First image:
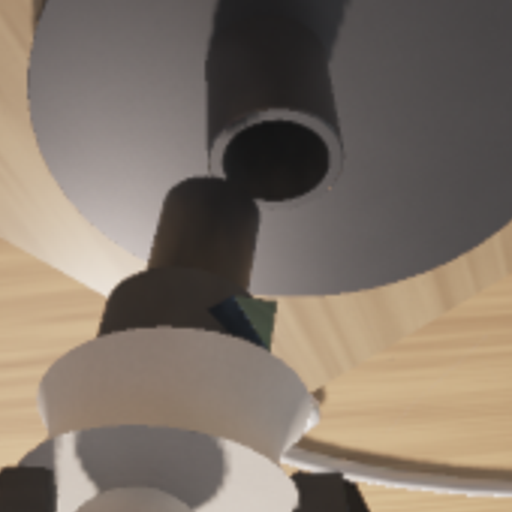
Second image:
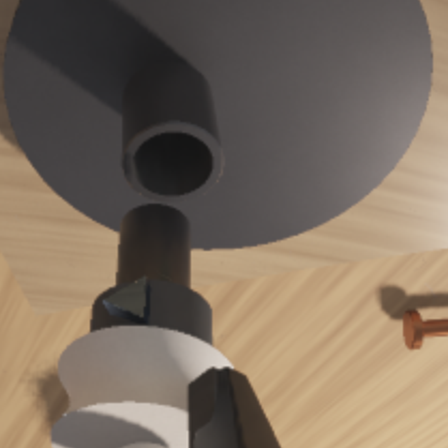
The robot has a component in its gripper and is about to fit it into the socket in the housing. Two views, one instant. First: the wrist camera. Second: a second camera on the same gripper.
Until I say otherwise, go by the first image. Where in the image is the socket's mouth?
[276, 162]
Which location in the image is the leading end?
[212, 209]
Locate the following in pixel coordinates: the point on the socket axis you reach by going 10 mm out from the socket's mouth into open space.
[280, 205]
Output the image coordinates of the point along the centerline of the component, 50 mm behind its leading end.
[149, 500]
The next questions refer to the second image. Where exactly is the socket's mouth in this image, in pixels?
[172, 165]
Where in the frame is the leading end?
[155, 225]
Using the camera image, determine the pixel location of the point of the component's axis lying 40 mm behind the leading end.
[148, 398]
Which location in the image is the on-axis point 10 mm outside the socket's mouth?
[175, 194]
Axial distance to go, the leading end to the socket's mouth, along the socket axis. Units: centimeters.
0.85 cm
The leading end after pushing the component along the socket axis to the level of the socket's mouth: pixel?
[154, 200]
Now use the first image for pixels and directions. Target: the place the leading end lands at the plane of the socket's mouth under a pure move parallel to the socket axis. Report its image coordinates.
[211, 172]
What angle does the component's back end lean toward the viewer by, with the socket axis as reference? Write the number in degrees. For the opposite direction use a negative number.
-2
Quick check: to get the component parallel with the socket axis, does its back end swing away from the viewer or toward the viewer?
Toward
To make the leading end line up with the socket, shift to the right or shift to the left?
Right
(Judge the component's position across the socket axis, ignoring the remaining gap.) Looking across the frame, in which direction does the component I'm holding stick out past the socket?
To the left.
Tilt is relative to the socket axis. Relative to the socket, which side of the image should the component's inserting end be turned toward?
Left
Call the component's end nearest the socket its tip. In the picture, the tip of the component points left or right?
right
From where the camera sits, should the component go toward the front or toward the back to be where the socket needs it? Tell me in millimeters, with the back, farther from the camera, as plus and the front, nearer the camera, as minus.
-1.5 mm
